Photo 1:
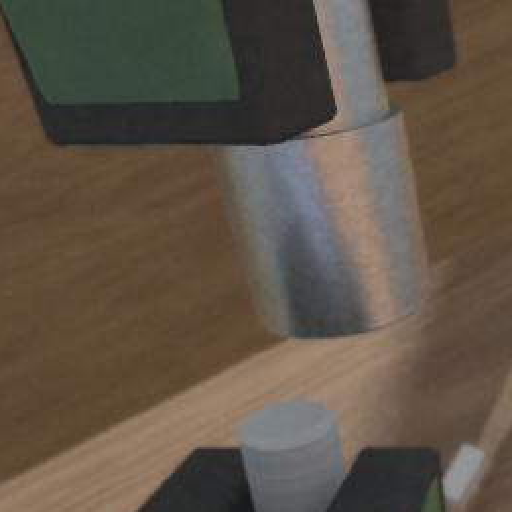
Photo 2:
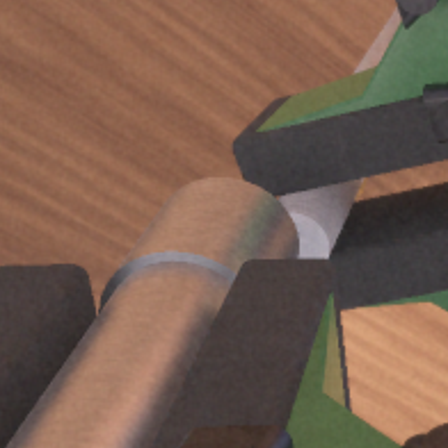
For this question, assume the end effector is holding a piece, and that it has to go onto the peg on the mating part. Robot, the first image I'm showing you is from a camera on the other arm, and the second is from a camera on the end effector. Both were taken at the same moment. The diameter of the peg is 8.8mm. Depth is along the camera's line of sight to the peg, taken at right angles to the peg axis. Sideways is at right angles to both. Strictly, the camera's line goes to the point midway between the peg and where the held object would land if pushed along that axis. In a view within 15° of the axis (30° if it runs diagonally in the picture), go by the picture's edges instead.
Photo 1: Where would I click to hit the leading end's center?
[348, 303]
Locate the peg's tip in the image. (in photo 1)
[286, 417]
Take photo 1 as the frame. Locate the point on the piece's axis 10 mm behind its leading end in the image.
[323, 196]
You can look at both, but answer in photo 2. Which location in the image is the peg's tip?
[291, 249]
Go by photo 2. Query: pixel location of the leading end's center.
[228, 240]
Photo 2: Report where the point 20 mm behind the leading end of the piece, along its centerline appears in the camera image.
[170, 345]
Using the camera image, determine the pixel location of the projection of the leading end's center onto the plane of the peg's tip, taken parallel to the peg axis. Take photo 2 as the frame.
[255, 202]
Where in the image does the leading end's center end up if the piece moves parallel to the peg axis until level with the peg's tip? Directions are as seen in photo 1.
[364, 406]
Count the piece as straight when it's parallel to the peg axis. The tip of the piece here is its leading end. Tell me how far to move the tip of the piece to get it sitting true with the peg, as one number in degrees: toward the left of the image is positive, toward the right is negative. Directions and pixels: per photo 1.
4°
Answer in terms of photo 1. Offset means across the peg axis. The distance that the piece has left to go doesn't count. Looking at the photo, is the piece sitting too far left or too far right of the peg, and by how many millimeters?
Too far right, 7 mm
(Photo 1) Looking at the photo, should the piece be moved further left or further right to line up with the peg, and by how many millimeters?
Further left, 7 mm
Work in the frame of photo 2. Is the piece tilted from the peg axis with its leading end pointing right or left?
Left
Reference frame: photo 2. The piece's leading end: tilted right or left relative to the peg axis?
Left
